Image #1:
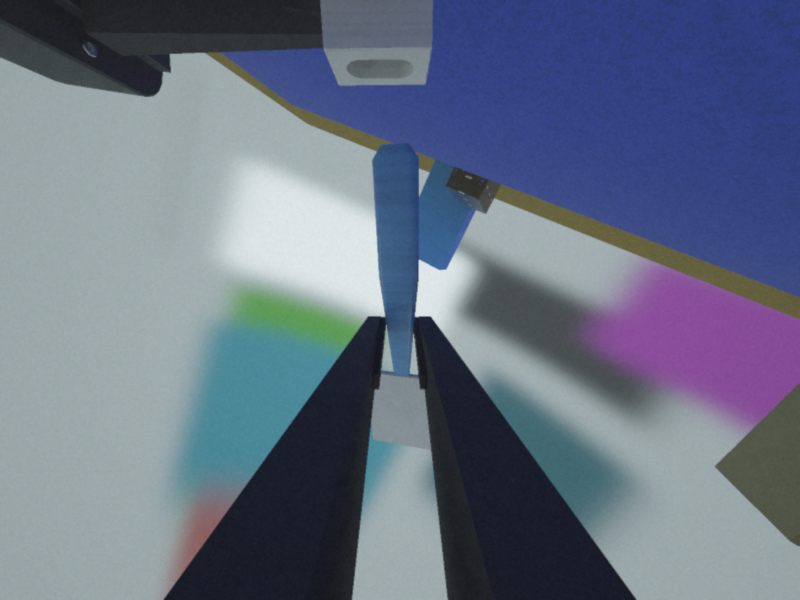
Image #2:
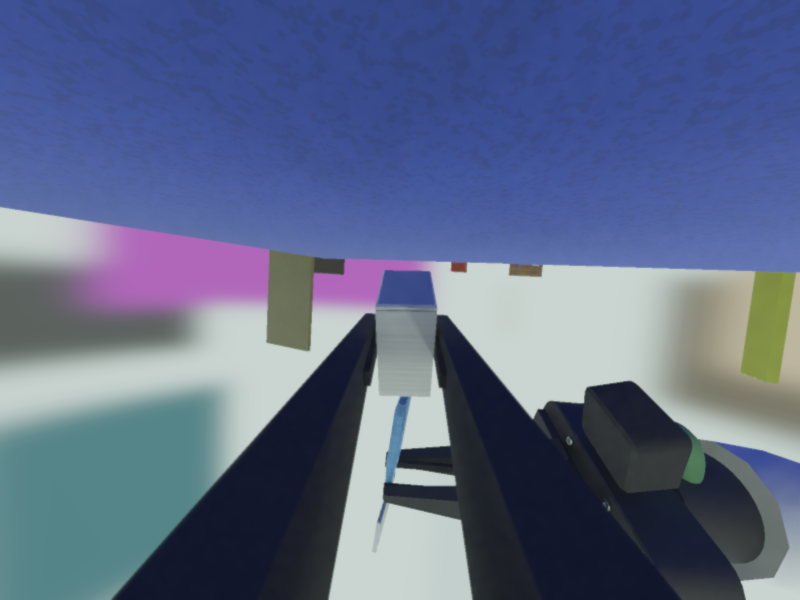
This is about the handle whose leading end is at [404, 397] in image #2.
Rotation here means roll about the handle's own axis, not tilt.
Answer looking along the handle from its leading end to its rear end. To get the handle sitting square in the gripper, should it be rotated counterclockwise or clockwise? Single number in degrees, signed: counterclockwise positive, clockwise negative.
14

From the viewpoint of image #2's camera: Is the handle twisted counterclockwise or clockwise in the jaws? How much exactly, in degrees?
clockwise, 14°

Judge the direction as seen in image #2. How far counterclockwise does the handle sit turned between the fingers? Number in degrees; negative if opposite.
-14

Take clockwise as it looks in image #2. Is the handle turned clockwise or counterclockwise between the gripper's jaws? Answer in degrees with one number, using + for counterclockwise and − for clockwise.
-14
